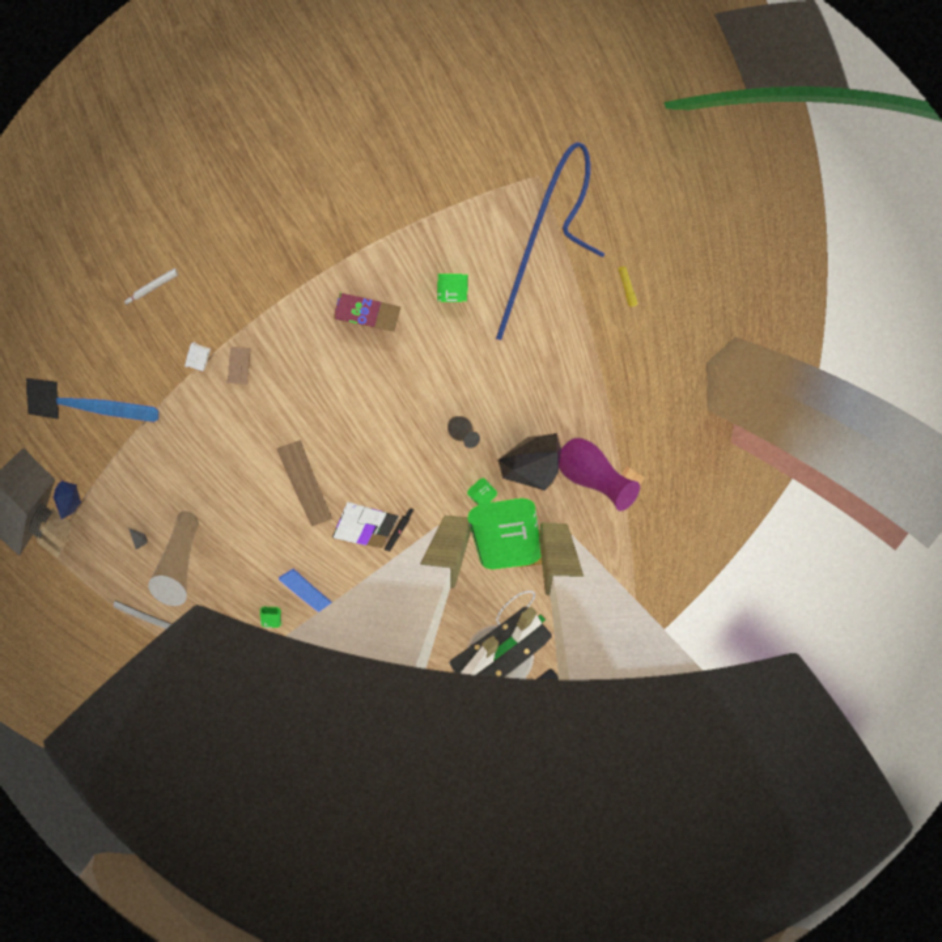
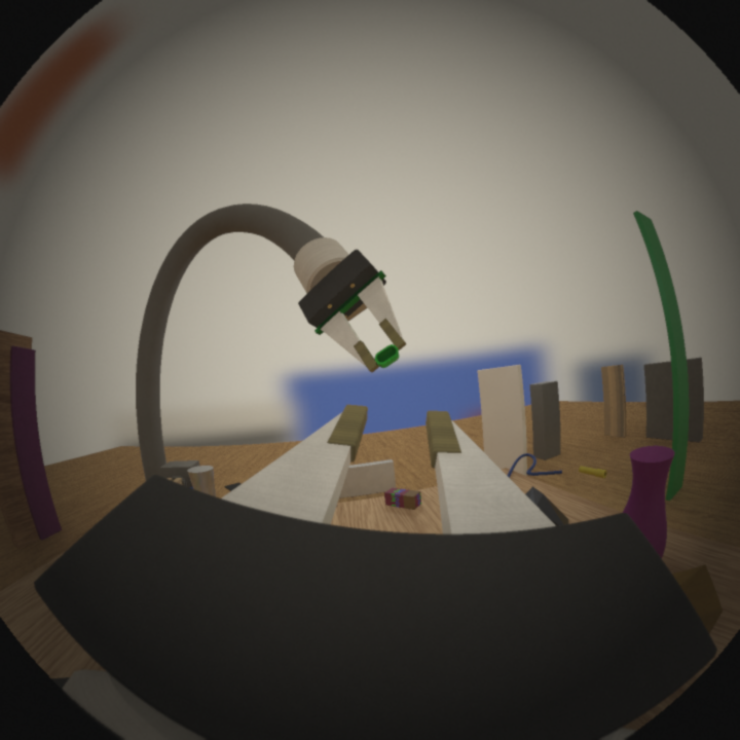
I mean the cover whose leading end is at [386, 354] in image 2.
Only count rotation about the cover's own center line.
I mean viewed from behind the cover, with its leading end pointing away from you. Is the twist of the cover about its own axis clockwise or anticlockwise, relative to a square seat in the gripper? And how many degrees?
anticlockwise, 4°
